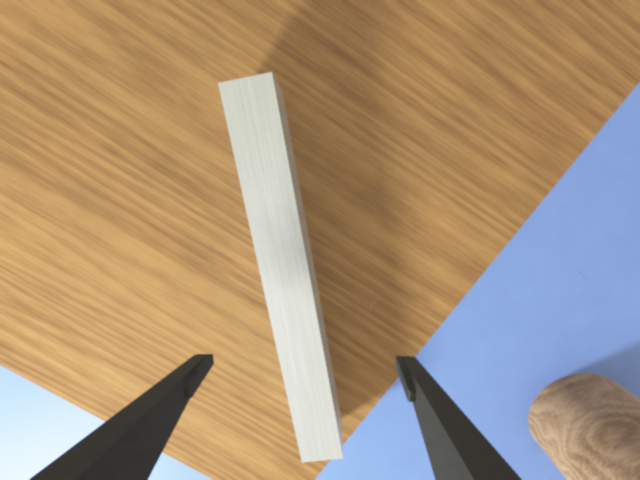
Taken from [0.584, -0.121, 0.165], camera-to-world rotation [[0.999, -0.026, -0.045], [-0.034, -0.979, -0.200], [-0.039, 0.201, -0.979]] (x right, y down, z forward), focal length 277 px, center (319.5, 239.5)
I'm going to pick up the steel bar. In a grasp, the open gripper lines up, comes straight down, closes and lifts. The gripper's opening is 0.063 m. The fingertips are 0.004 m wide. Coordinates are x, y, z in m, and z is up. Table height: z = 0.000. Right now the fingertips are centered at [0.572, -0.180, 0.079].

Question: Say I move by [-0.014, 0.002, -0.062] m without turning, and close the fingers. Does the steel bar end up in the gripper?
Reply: Yes

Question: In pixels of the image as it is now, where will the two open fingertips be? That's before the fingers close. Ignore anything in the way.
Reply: [235, 288] and [345, 288]
